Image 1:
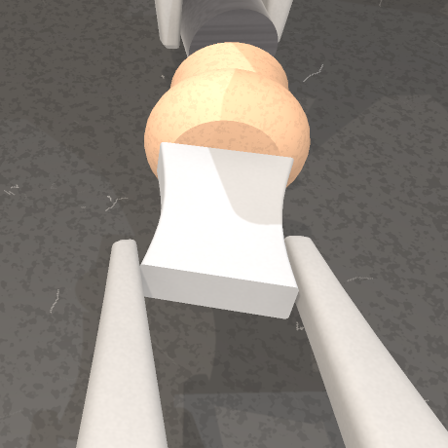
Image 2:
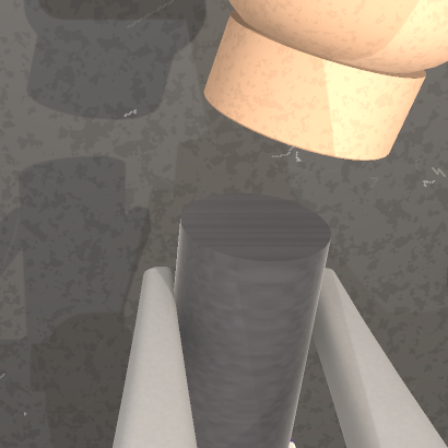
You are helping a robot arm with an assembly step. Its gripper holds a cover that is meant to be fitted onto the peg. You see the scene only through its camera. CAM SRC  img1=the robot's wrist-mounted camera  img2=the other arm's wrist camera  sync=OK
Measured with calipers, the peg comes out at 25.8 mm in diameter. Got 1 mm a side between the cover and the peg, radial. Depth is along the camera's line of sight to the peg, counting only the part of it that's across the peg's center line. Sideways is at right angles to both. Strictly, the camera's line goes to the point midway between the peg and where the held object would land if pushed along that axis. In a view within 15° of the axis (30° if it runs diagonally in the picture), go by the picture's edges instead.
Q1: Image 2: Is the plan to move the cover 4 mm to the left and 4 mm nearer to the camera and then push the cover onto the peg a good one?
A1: No. Tilt the cover's back end 13° to the left and 5° nearer to the camera, pivoting on its leading end. Then make that move, and guide it straight on.
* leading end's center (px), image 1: [228, 92]
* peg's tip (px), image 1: [233, 49]
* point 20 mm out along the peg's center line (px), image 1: [248, 88]
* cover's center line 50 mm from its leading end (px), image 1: [219, 216]
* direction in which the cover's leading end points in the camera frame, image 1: [0.22, -0.70, 0.68]
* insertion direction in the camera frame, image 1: [-0.01, -0.70, 0.71]
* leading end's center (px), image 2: [294, 119]
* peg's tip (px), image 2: [254, 224]
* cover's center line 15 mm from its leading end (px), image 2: [330, 31]
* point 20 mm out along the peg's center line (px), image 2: [270, 115]
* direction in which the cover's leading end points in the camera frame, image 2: [-0.23, 0.85, 0.47]
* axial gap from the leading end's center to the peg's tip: 18 mm
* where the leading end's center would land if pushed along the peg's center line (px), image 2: [278, 218]
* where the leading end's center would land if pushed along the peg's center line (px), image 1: [215, 57]
